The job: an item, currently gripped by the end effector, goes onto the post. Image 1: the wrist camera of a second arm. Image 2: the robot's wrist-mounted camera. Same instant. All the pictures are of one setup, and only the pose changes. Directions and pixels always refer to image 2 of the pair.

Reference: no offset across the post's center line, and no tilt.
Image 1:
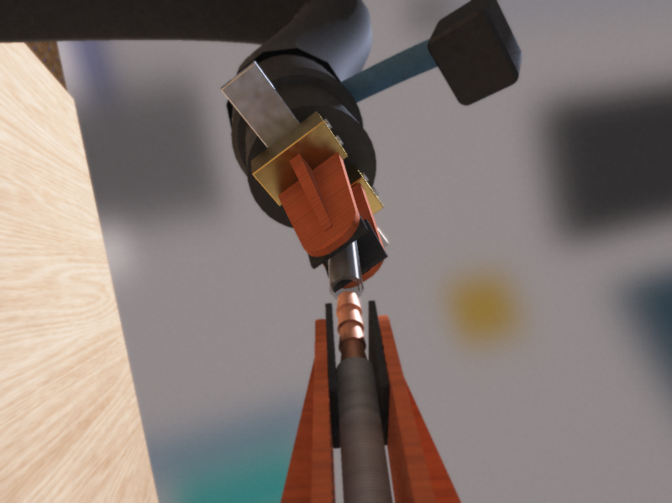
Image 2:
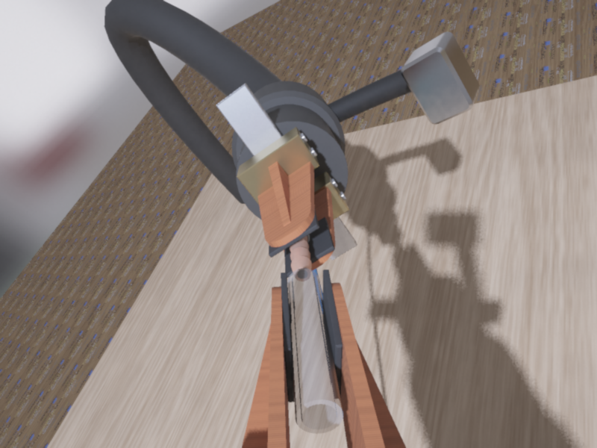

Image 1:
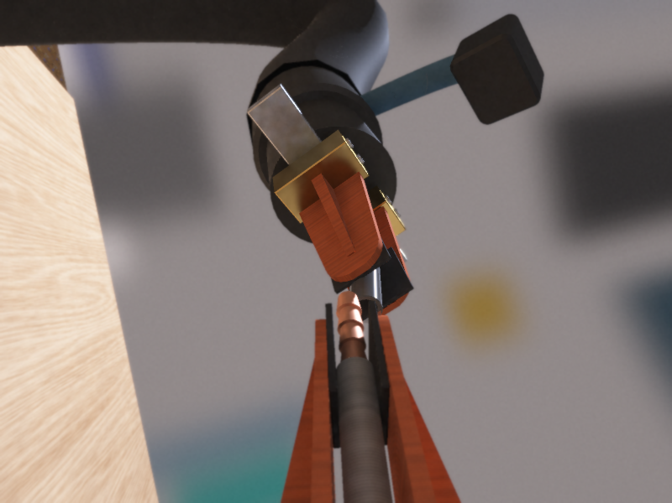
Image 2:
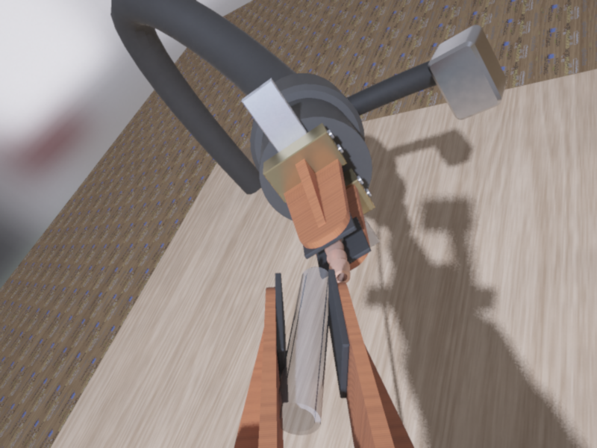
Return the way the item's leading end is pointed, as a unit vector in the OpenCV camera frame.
[0.12, -0.46, 0.88]
